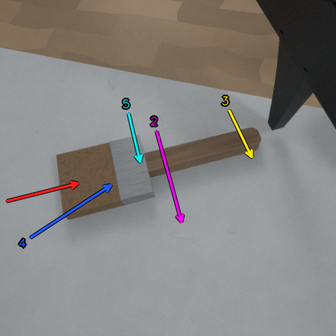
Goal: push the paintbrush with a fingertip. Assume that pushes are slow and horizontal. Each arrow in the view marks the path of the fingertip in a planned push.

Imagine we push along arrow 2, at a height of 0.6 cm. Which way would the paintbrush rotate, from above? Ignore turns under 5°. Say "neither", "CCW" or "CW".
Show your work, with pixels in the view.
The push goes from [156, 131] to [181, 221].
In the view, it goes mostly down.
The center of mass is at [142, 166].
The push's line passes right of the center of mass.
Pushing down, right of the center of mass, turns it clockwise.
Answer: CW
